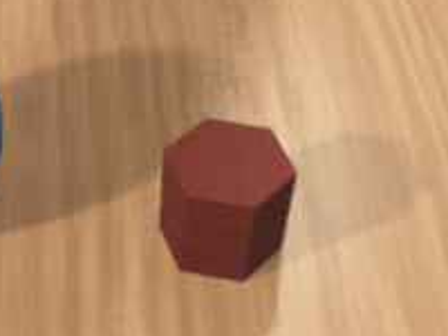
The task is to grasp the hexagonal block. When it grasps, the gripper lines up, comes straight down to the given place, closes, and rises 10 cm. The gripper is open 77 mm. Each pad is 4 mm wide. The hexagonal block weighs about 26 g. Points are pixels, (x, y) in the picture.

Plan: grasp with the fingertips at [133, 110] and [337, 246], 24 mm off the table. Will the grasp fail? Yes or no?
No
